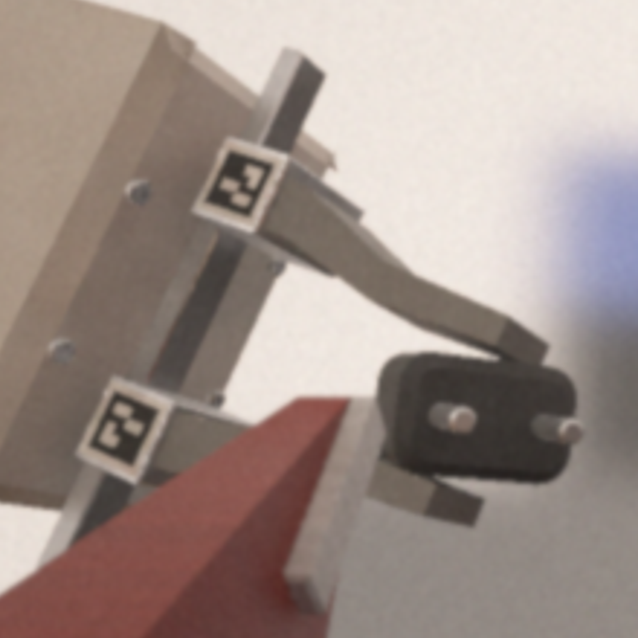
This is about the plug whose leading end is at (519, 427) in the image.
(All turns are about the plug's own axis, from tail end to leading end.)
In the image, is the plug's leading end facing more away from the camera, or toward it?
Toward

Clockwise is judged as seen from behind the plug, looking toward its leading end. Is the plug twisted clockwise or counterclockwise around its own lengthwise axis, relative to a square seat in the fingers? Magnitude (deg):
Clockwise, 16°

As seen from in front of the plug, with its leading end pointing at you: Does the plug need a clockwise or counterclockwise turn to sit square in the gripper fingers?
Clockwise

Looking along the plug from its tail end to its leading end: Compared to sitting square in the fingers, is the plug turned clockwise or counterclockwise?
Clockwise
